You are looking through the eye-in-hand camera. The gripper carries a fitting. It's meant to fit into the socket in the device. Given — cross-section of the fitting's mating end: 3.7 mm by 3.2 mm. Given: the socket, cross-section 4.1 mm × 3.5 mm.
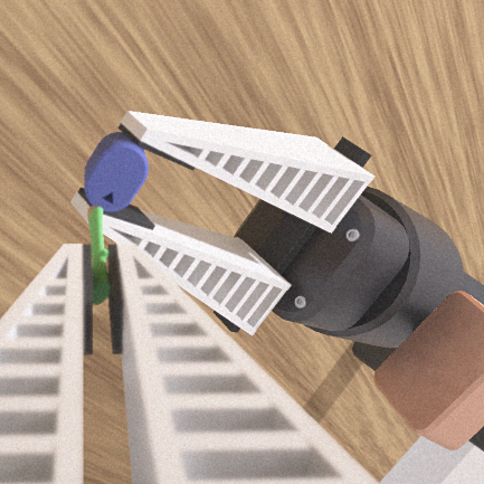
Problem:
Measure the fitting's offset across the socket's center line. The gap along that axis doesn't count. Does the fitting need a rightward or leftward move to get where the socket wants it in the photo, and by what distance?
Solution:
Rightward, 4.4 mm

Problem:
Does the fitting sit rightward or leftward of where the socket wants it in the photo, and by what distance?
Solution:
Leftward, 4.4 mm
